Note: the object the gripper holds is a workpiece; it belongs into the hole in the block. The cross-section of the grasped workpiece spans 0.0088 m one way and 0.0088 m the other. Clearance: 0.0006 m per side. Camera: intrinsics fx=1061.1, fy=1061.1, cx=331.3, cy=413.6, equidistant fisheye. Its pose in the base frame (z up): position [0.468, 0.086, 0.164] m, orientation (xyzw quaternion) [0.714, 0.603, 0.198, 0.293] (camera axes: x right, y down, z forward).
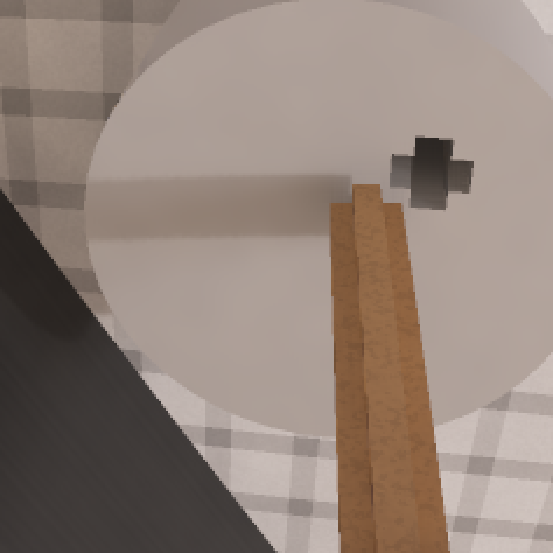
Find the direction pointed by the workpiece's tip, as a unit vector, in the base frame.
[0.00, -0.09, -1.00]
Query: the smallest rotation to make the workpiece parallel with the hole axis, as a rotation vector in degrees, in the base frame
[5, 0, 0]
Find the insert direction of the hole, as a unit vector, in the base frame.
[0.00, 0.00, -1.00]
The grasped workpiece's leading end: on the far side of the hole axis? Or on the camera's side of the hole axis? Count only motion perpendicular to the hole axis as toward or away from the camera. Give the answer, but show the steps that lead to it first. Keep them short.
Tip at x=365, y=215, hole at x=431, y=174
Gap along the axis ≈ 2.5 mm
Pushed straight in, it lands at x=366, y=205
Its miss has a component of 33.6 px away from the camera
Scale that way ≈ 7.05 px/mm
Offset = 33.6 / 7.05 = 4.8 mm
=> Far side
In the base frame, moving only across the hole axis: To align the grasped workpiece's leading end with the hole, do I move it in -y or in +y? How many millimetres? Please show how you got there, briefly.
Move right ≈ 7.8 mm, along [0.19, 0.98, 0.00]
Move away from the camera ≈ -4.8 mm, along [0.98, -0.19, 0.00]
y: 7.8 × 0.98 + -4.8 × -0.19 = 8.6 mm
=> 8.6 mm +y
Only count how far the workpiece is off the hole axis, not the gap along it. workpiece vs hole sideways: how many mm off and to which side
7.8 mm, left
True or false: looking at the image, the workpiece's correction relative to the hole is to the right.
True
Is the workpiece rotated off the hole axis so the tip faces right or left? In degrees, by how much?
5° left
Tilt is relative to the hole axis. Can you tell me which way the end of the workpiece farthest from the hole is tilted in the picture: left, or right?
Right
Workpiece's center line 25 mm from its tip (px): x=375, y=335
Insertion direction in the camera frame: [0.07, -0.66, 0.75]
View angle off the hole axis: 28°
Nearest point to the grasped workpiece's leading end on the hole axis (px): x=431, y=183
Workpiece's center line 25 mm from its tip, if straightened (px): x=354, y=337
